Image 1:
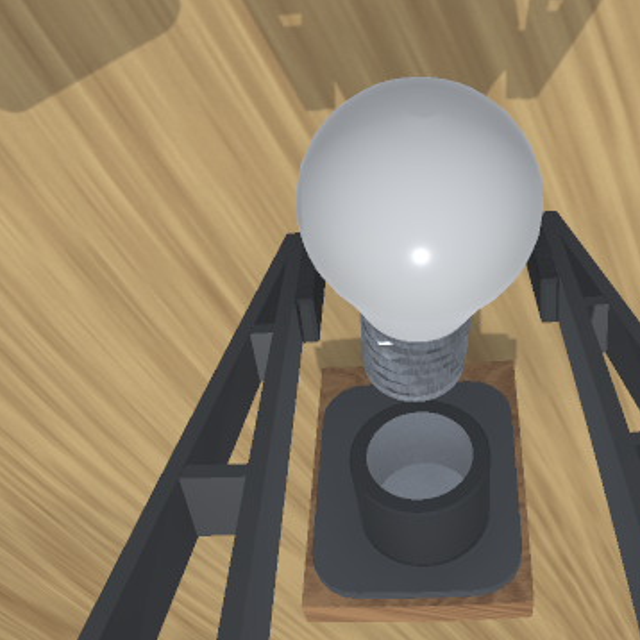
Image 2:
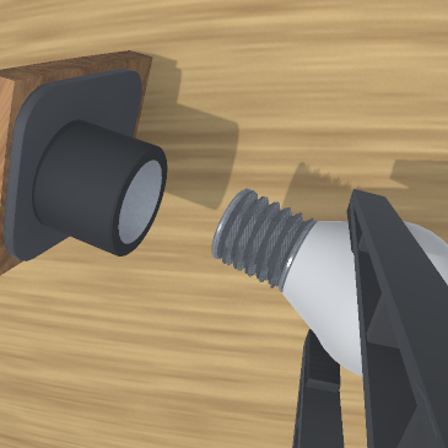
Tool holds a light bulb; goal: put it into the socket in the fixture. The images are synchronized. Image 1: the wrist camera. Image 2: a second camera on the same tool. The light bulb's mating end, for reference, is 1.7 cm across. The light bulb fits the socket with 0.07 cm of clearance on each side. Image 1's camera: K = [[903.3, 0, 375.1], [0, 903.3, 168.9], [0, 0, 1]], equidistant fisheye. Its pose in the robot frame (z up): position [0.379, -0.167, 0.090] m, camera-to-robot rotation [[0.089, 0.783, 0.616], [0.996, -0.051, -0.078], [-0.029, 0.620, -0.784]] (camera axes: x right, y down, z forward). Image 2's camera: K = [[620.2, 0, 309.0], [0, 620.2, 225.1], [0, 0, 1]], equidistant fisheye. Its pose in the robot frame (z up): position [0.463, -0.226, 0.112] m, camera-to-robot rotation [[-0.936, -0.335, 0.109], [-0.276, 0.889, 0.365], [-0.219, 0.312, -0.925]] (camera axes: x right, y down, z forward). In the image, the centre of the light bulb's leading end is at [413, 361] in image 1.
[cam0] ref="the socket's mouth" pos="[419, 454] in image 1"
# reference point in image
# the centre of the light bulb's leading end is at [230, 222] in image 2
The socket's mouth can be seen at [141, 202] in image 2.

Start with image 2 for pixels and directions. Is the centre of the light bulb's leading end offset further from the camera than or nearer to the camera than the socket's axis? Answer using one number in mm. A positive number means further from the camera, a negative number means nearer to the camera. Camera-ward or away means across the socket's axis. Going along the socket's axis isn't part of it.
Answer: +5.6
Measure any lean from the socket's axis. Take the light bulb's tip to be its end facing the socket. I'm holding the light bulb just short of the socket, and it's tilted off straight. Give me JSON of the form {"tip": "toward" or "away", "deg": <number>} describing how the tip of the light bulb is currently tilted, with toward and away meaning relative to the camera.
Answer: {"tip": "away", "deg": 2}
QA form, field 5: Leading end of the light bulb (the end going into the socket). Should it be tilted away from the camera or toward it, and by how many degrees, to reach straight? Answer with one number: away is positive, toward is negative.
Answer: -2°
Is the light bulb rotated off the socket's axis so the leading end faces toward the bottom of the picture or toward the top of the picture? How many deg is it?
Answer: 6° up
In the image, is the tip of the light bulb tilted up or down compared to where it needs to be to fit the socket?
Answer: up
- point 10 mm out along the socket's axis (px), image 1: [416, 421]
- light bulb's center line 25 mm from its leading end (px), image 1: [417, 260]
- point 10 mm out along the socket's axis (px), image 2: [183, 218]
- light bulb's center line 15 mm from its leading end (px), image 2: [293, 253]
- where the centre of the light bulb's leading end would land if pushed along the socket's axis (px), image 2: [153, 194]
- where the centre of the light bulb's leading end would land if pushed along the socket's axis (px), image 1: [419, 426]
